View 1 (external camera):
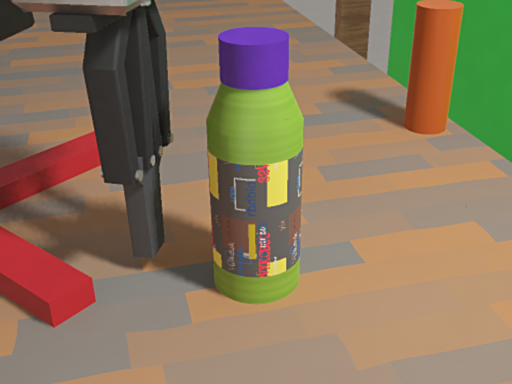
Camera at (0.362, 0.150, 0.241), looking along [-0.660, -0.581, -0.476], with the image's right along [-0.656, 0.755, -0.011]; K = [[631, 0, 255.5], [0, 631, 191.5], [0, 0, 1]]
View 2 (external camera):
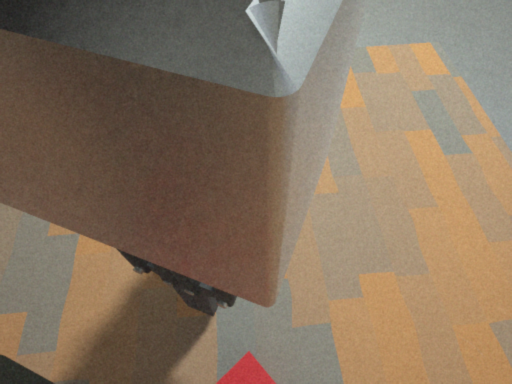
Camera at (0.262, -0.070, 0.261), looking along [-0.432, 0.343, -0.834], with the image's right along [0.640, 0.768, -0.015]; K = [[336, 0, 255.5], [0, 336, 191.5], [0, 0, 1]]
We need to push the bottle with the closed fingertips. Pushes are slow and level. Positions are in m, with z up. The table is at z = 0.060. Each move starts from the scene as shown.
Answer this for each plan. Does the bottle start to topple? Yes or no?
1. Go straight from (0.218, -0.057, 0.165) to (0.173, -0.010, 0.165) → Yes
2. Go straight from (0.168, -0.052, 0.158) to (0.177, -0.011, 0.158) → Yes
